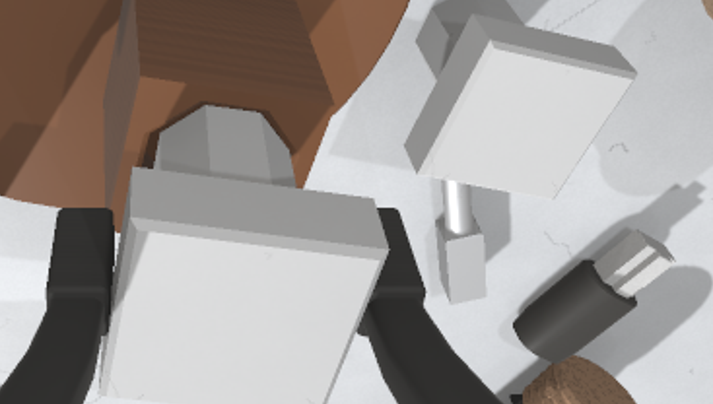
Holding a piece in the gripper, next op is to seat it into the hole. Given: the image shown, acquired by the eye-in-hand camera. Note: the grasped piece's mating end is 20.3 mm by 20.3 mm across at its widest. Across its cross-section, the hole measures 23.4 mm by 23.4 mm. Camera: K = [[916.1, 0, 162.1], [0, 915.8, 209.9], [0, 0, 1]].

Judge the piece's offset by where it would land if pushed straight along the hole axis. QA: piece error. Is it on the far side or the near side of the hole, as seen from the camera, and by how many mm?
Near side, 2.5 mm

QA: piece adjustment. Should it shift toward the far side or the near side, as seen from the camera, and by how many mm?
Far side, 2.5 mm

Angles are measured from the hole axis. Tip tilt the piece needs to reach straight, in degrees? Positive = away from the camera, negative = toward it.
-2.4°

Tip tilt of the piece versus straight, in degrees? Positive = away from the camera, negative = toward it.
+2.4°
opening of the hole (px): [215, 171]
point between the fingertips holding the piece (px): [227, 230]
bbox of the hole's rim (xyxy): [139, 107, 290, 228]
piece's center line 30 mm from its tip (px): [230, 289]
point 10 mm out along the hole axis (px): [221, 211]
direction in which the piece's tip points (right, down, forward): [0.00, -0.61, 0.79]

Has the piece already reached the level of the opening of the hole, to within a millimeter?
yes
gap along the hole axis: 0.8 mm
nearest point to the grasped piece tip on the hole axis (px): [215, 174]
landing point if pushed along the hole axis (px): [219, 158]
